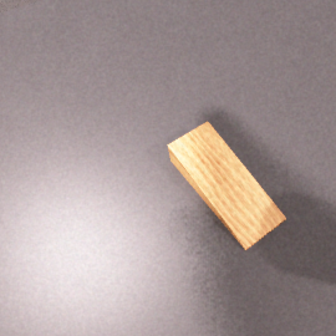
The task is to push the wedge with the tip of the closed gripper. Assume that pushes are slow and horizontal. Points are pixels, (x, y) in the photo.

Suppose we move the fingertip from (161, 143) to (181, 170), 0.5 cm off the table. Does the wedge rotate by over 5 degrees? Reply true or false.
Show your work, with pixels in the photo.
In the photo, it goes mostly down.
The center of mass is at (215, 173).
The push's line passes left of the center of mass.
Pushing down, left of the center of mass, turns it counterclockwise.
Answer: true
